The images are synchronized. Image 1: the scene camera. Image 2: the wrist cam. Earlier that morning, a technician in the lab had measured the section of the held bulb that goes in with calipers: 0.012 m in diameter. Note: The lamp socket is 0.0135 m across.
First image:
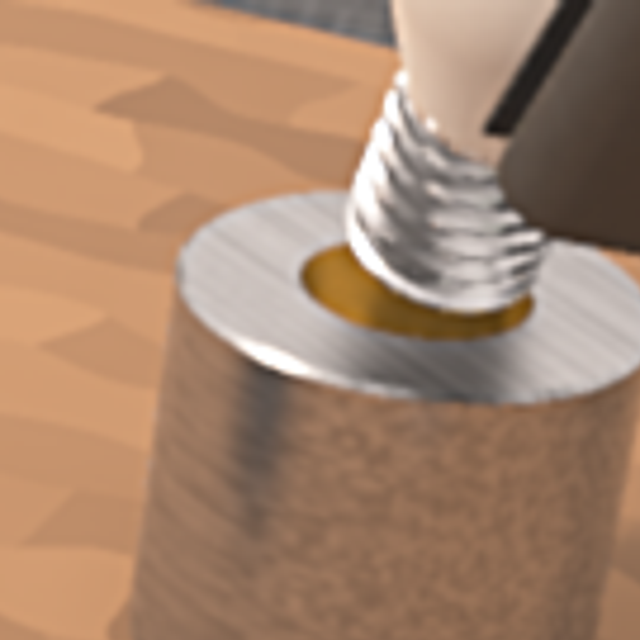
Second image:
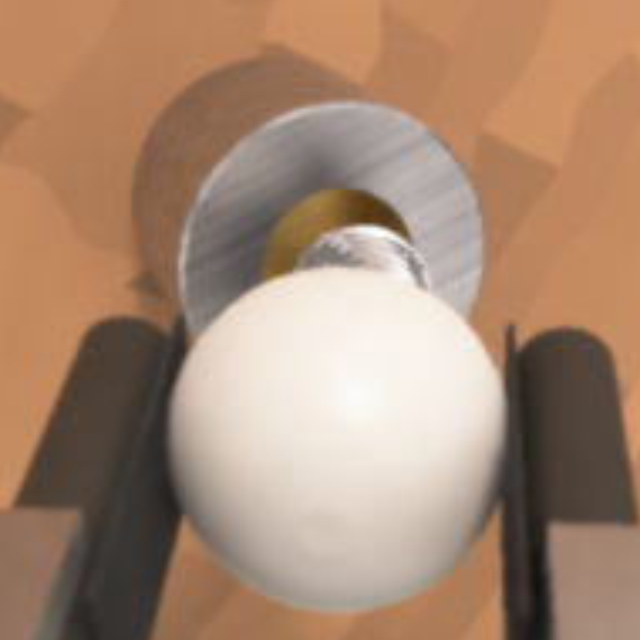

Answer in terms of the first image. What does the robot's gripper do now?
Swing the held bulb's back end 11° left and 20° away from the camera, pivoting on its leading end. Shift the held bulb 0.9 mm left and 1.7 mm towards the camera. Then push it straight in.
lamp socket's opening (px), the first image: [416, 289]
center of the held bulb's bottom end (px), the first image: [442, 240]
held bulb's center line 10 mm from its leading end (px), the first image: [497, 115]
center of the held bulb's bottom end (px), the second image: [363, 289]
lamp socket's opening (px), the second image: [339, 266]
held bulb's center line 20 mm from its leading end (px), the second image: [346, 398]
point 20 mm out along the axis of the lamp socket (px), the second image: [422, 346]
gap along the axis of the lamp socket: 2.4 mm
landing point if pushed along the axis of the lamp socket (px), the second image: [354, 280]
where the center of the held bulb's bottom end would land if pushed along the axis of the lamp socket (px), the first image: [435, 279]
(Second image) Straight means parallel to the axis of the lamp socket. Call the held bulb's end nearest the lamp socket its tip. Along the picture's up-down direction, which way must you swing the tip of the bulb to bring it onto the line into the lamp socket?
Downward
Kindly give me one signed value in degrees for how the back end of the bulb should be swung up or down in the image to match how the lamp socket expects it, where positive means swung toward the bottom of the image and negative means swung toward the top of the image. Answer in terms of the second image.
-4°
